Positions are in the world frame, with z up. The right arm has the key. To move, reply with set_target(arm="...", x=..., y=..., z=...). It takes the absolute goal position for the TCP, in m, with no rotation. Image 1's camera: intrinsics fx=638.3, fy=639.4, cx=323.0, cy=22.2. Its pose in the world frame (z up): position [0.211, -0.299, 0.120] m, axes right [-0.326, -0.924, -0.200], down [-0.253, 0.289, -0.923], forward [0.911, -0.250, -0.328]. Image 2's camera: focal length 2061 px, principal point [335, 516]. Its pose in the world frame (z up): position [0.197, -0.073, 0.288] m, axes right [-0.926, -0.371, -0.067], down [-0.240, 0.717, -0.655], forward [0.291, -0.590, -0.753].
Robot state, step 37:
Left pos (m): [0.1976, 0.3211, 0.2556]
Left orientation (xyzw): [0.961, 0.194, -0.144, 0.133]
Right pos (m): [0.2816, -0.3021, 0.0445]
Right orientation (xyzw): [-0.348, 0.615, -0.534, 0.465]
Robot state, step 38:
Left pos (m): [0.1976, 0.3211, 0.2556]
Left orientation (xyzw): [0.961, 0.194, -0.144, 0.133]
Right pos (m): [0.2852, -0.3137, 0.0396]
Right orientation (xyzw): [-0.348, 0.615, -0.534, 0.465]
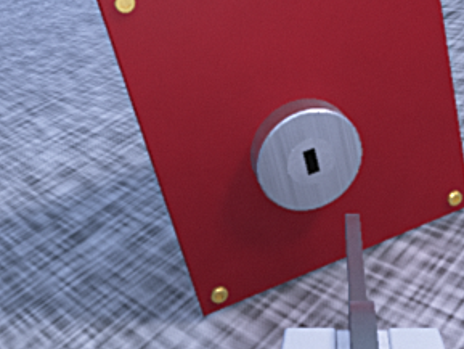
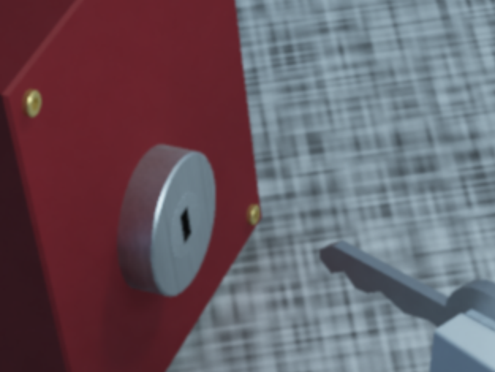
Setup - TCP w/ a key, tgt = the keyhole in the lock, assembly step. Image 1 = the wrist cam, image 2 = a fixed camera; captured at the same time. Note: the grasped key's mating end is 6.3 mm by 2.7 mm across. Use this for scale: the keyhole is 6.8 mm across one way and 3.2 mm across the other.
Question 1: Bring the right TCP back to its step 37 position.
set_target(arm="right", x=0.2816, y=-0.3021, z=0.0445)
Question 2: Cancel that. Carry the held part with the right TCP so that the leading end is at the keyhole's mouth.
set_target(arm="right", x=0.3130, y=-0.3138, z=0.0383)
